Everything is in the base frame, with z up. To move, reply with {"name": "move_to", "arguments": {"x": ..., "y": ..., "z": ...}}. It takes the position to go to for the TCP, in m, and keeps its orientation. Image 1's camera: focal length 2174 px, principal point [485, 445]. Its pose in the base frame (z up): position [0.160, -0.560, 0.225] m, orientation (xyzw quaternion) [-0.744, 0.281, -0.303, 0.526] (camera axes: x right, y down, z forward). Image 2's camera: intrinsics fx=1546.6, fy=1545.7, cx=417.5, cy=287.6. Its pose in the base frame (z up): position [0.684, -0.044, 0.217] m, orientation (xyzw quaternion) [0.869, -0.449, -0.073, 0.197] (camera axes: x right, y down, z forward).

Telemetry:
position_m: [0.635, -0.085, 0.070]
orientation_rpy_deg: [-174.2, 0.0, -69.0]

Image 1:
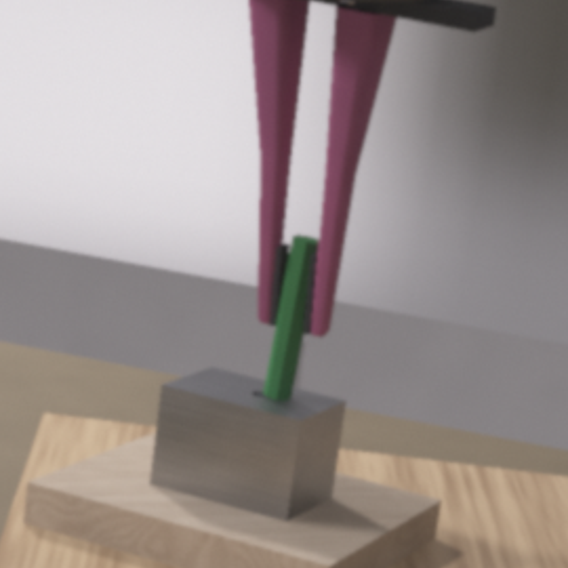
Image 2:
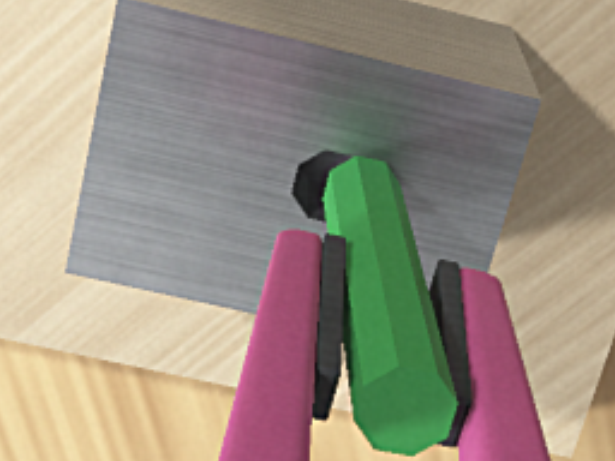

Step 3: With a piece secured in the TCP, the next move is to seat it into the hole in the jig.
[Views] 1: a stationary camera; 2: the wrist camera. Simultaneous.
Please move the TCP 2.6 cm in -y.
{"name": "move_to", "arguments": {"x": 0.635, "y": -0.111, "z": 0.070}}

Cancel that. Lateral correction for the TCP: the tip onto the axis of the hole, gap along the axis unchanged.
{"name": "move_to", "arguments": {"x": 0.633, "y": -0.082, "z": 0.070}}

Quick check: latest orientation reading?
[-174.2, 0.0, -69.0]
